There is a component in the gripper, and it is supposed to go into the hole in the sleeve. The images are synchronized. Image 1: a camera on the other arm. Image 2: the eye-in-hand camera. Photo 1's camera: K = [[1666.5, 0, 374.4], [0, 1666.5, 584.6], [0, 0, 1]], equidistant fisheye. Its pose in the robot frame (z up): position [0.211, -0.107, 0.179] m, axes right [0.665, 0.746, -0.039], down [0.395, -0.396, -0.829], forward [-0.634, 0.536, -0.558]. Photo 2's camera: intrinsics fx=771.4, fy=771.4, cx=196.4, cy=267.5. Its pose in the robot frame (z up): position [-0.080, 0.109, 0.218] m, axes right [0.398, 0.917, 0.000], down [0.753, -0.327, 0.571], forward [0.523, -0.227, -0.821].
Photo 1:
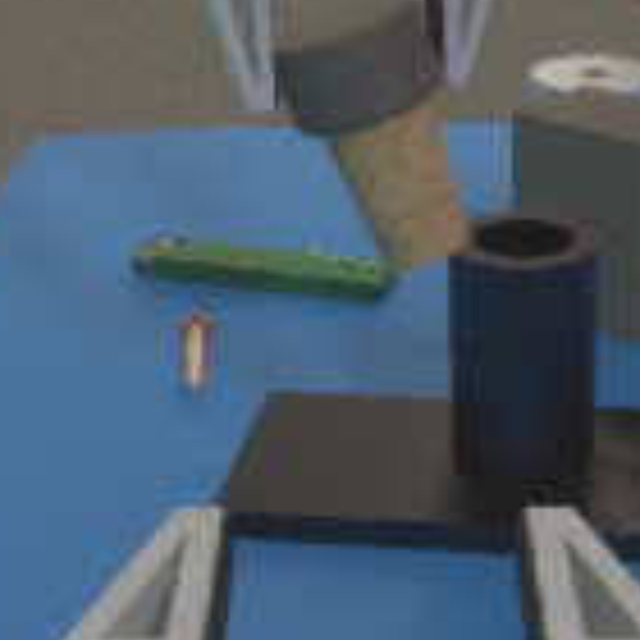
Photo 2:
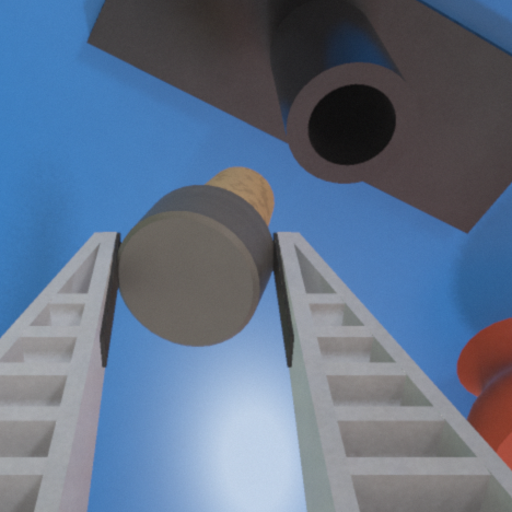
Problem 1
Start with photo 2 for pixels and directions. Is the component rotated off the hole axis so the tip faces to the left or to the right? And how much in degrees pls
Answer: right, 13 degrees
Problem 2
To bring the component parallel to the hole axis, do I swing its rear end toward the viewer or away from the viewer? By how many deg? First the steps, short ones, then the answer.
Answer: Tip at [240, 200]
30 mm back along its center line: [205, 251]
If it were straight, that would be at [247, 275]
The difference has a component of 27.9 px toward the viewer
At about 4.19 px/mm, that's 27.9 / 4.19 = 6.7 mm
Its rear end leans asin(6.7 / 30) = 13° that way, so its tip points away from the viewer
Final answer: away, 13 degrees
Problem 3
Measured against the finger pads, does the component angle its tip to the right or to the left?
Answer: right
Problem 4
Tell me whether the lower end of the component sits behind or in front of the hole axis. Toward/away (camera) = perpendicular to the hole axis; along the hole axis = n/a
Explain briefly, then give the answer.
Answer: Photo 2: tip at [240, 200], hole at [351, 126]
Photo 1: tip at [426, 249], hole at [523, 238]
Let g be the gap along the axis, d the offset away from photo 2's camera, and s the offset to the right in photo 2
s ≈ -28.5 mm
In photo 2 it looks 5.7 mm out along the axis: 0.45 g + 0.88 d + 0.16 s = 5.7
In photo 1 it looks -2.1 mm out along the axis: 0.93 g - 0.3 d + 0.23 s = -2.1
Solving: g = 7.3 mm, d = 7.9 mm
Final answer: behind
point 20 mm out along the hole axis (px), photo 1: [523, 141]
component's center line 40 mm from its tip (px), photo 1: [348, 46]
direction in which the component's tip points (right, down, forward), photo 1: [0.35, 0.81, 0.47]
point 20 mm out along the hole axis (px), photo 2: [367, 166]
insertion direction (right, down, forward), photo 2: [0.00, -0.57, 0.82]
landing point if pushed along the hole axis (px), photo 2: [238, 184]
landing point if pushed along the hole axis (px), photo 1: [427, 286]
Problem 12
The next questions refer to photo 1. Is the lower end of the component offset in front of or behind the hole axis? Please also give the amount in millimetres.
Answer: in front, 23.2 mm
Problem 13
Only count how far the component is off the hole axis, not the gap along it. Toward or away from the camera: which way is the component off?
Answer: Toward the camera
